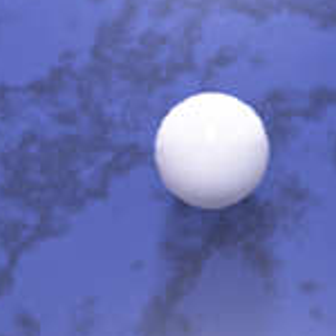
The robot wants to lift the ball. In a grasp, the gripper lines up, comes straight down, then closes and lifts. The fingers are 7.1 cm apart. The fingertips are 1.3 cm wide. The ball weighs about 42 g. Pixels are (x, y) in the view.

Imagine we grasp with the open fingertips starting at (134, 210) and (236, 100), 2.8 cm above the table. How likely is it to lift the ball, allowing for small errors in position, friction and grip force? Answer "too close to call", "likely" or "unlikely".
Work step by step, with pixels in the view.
Way in: clear.
The fingers overlap it by 2.3 cm from their tips.
Width at the pads: 5.0 cm
Once gripped, the pads press on it about 10° from head-on.
Weight: about 42 g
Center of mass: (212, 150), 0.7 cm horizontally from the middle of where it's gripped
The pads can hold that.
Answer: likely
